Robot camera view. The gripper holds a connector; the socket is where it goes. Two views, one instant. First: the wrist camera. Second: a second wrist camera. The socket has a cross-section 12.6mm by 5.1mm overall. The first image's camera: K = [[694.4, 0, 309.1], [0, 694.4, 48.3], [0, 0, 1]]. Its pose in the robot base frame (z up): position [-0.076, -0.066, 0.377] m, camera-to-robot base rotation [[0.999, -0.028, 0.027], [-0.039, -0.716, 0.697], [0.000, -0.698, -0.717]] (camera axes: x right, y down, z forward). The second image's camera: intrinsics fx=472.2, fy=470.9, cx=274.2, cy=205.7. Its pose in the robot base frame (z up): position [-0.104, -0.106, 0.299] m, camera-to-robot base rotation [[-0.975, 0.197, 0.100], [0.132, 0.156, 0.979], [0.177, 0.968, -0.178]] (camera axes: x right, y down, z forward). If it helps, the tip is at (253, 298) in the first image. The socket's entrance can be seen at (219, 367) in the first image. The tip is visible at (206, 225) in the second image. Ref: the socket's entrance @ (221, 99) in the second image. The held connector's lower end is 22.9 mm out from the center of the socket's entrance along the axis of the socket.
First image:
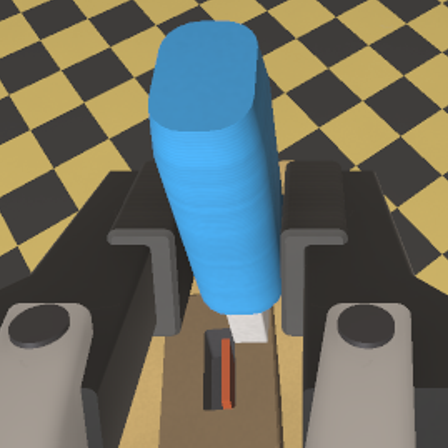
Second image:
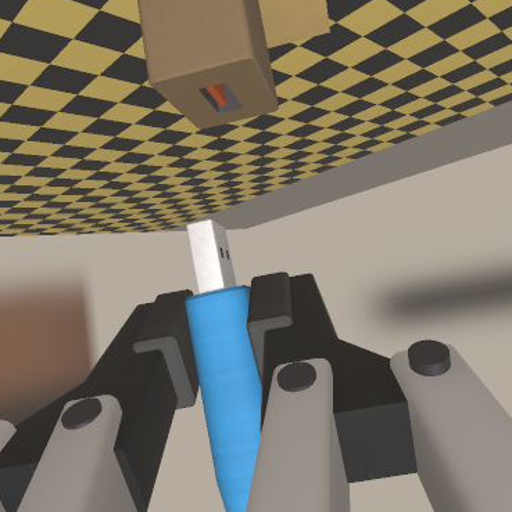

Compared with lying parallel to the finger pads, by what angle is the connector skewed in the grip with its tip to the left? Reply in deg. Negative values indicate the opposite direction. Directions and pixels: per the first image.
-2

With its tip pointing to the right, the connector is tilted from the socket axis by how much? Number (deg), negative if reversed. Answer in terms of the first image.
+2

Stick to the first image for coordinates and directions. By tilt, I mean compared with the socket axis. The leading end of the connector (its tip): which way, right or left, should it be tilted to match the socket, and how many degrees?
Left, 2°

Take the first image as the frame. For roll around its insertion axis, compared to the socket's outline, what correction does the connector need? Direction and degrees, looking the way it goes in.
Counterclockwise 5°

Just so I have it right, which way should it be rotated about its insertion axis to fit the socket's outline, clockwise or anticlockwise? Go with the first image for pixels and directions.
Anticlockwise

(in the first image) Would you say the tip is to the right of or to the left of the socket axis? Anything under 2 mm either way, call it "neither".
Right

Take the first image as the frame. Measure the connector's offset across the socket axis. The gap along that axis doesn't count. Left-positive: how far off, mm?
-6.8 mm
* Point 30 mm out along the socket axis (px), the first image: (198, 282)
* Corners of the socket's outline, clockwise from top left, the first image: (204, 330), (234, 327), (235, 408), (202, 411)
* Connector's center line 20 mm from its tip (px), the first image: (237, 225)
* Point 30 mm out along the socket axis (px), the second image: (248, 257)
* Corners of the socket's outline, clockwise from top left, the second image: (197, 89), (225, 82), (243, 107), (218, 113)
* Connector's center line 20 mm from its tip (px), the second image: (227, 337)
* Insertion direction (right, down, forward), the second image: [-0.18, -0.97, 0.18]
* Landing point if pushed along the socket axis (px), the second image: (188, 108)
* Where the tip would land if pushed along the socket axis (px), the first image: (261, 361)

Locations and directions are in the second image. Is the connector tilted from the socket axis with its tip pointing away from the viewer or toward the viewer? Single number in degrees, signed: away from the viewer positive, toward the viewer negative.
+1

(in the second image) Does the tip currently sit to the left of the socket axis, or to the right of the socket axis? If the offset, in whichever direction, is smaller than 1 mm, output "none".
Left
